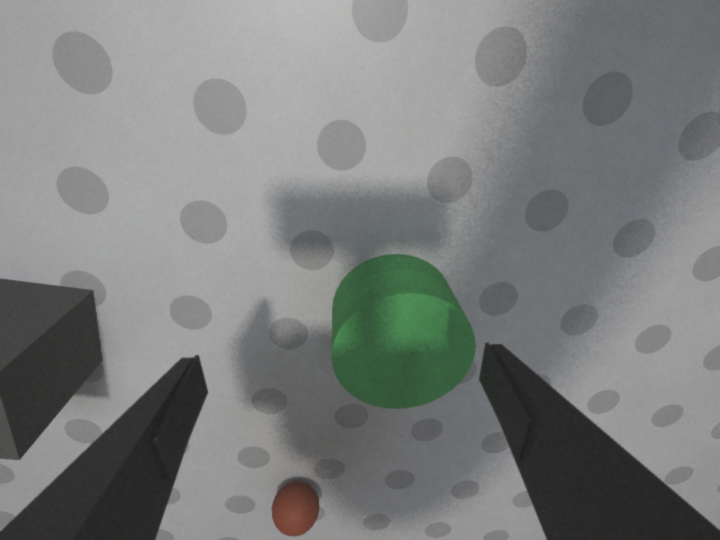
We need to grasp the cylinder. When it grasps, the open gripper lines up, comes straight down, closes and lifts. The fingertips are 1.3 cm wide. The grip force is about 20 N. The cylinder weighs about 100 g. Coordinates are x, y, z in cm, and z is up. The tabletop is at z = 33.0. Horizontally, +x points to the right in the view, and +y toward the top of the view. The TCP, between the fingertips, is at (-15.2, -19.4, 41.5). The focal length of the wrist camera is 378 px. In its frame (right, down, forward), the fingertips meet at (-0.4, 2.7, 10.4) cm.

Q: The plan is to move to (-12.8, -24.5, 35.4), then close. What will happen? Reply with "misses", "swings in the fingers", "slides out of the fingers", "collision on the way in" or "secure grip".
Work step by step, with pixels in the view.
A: Open fingertips: (314, 365) and (471, 358)
Their height above the table: 2.4 cm
Way in: clear.
The fingers overlap it by 1.4 cm from their tips.
Width at the pads: 5.9 cm
Once gripped, the pads press on it about 15° from head-on.
Weight: about 100 g
Center of mass: (397, 330), 1.5 cm horizontally from the middle of where it's gripped
The pads can hold that.
Answer: secure grip
